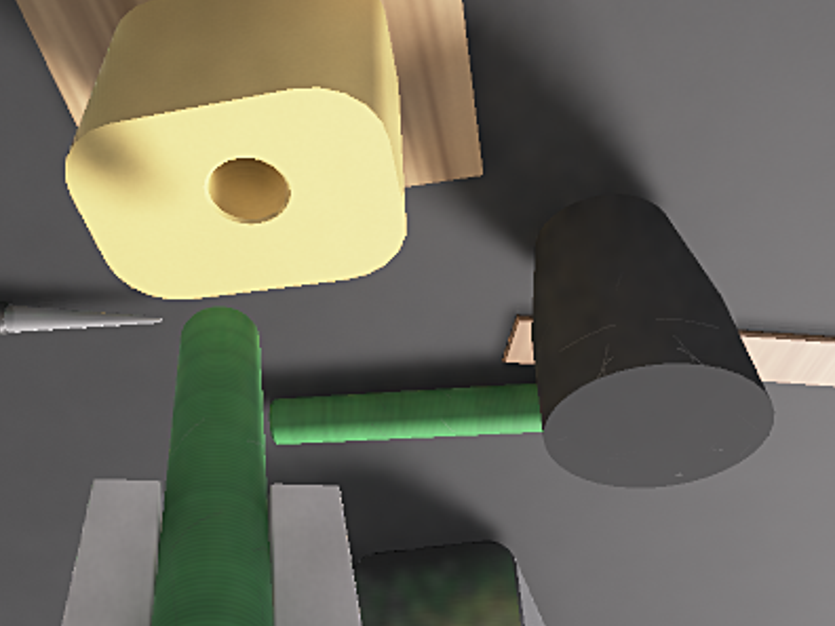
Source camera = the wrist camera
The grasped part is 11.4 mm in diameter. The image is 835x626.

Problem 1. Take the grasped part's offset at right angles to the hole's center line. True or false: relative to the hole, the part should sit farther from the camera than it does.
False
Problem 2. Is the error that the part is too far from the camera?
Yes
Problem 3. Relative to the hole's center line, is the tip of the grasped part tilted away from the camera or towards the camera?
Away
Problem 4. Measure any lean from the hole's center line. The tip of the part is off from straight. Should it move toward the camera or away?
toward
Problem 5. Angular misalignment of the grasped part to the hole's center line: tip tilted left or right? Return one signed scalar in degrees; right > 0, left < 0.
-3.8
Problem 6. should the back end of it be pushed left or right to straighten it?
left
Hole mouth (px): (247, 191)
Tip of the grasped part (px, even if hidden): (219, 337)
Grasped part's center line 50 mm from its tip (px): (212, 618)
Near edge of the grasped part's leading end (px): (223, 308)
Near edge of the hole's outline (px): (251, 160)
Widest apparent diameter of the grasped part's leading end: 67 px
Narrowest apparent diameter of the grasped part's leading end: 57 px
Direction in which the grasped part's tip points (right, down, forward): [0.01, -0.46, 0.89]
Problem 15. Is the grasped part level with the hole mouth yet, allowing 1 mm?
No
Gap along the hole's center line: 16 mm
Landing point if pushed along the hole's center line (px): (231, 259)
